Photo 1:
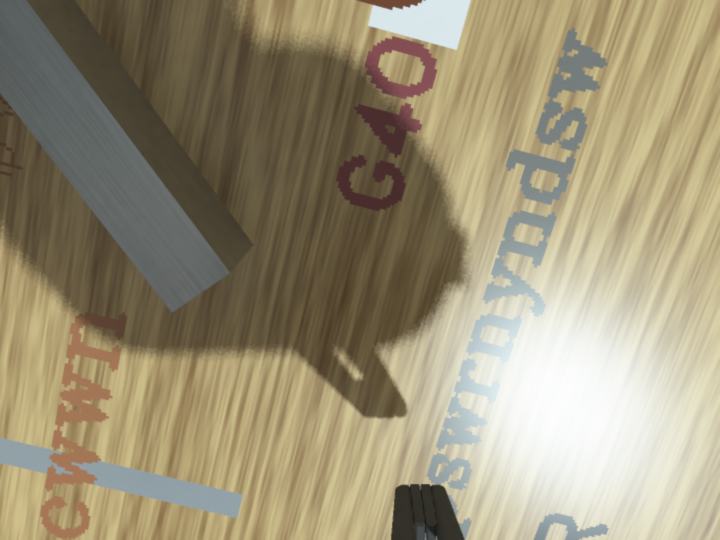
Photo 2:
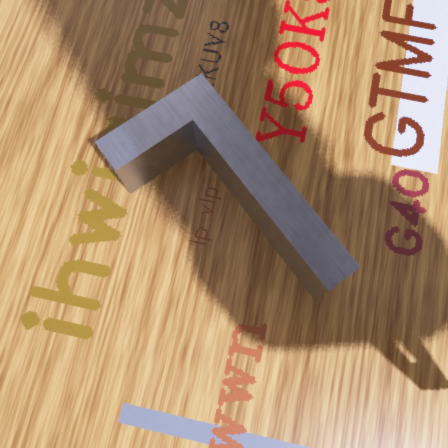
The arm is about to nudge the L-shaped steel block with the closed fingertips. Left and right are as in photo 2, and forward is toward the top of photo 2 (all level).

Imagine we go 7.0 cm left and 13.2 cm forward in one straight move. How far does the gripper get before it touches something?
All the way
